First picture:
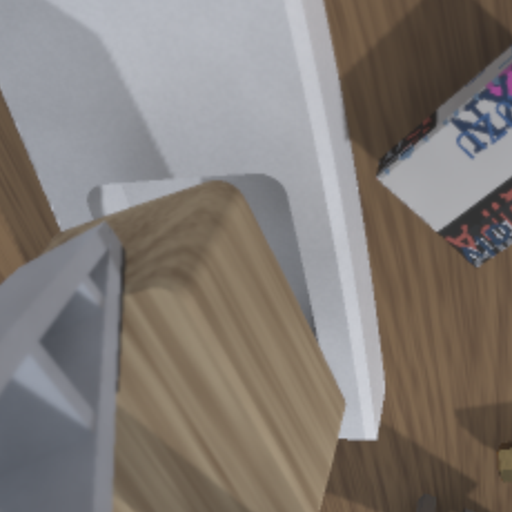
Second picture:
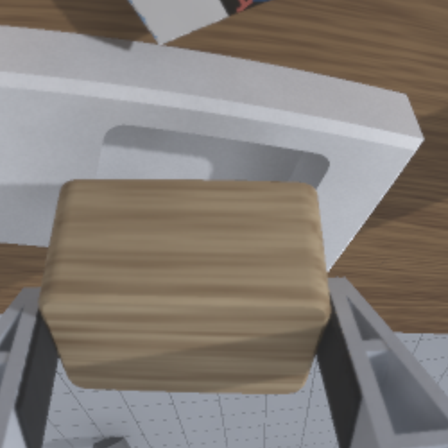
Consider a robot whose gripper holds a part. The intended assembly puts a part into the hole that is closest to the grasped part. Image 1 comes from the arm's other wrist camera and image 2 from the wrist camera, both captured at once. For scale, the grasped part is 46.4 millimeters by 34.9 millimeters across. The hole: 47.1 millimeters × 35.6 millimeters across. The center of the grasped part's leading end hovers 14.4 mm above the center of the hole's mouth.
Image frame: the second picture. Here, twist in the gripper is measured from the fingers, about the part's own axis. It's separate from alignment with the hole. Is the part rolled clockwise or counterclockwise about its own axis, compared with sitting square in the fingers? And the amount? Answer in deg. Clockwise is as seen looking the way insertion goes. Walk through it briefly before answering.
Across its leading end, its midline runs from (76, 235) to (302, 239)
Square in the fingers, that would run from (76, 235) to (302, 239)
So it's rolled about 0°
So: 0°
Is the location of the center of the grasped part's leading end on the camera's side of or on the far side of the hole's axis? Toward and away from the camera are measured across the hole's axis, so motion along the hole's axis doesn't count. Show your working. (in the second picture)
The second picture: leading end at (189, 237), hole at (203, 196)
The first picture: leading end at (202, 324), hole at (210, 290)
Let g be the gap along the axis, d the offset away from the second picture's camera, and s the offset to the right in the second picture
s ≈ -3.5 mm
In the second picture it looks 7.8 mm out along the axis: 0.77 g + 0.64 d + 0.01 s = 7.8
In the first picture it looks 0.8 mm across the axis (right is positive): -0.67 d + 0.74 s = 0.8
Solving: g = 14.4 mm, d = -5.1 mm
So: camera's side
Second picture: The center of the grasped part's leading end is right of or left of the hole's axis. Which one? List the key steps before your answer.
Leading end at (189, 237), hole at (203, 196)
Gap along the axis ≈ 14.4 mm
Pushed straight in, it lands at (186, 181)
Its miss has a component of 16.7 px left
Scale that way ≈ 4.71 px/mm
Offset = 16.7 / 4.71 = 3.5 mm
So: left
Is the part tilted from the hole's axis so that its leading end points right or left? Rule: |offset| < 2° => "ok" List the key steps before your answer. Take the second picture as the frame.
Leading end at (189, 237)
20 mm back along its center line: (185, 326)
If it were straight, that would be at (194, 327)
The difference has a component of 8.4 px left
At about 5.6 px/mm, that's 8.4 / 5.6 = 1.5 mm
Its tail end leans asin(1.5 / 20) = 4° that way, so its leading end points right
So: right
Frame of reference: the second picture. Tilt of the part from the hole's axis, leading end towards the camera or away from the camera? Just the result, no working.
away
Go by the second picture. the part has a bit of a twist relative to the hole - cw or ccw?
ccw
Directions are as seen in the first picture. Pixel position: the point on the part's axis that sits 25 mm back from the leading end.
(149, 434)
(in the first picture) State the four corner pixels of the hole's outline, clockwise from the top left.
(80, 186), (282, 172), (326, 384), (156, 378)
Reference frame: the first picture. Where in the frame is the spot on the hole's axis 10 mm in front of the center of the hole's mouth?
(195, 327)
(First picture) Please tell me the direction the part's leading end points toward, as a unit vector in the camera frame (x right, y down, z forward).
[0.33, -0.64, 0.69]
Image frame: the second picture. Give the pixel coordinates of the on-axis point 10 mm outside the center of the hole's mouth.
(206, 233)
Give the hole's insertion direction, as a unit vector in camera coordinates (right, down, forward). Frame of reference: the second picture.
[-0.03, -0.84, 0.54]
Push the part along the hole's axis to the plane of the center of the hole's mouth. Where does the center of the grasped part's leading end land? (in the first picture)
(224, 268)
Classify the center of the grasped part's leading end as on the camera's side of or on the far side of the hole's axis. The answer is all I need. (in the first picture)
camera's side
